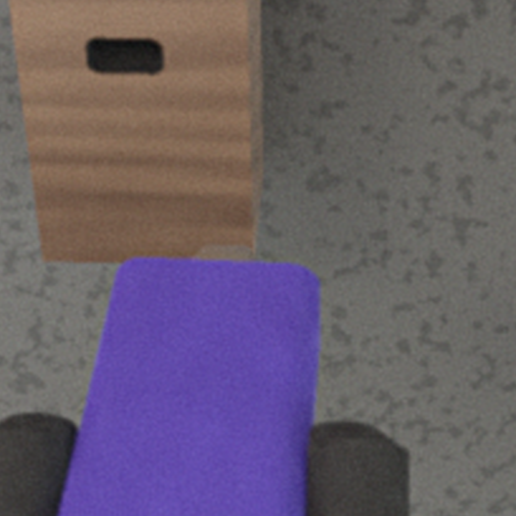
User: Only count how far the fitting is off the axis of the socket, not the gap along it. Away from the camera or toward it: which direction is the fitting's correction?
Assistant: Toward the camera.
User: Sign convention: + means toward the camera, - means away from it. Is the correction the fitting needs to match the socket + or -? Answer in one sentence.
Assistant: The correction is +.
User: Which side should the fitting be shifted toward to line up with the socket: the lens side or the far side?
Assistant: the lens side
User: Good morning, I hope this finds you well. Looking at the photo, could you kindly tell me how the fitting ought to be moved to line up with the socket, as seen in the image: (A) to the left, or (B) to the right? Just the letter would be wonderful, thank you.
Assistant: A
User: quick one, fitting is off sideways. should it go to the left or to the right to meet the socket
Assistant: to the left
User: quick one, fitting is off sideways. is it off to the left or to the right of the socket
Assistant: to the right
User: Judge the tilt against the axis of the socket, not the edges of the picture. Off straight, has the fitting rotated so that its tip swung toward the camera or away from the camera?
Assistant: Toward the camera
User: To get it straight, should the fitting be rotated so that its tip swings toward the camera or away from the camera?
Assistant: Away from the camera
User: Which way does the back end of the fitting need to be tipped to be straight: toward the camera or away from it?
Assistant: The back end needs to be tipped toward the camera.
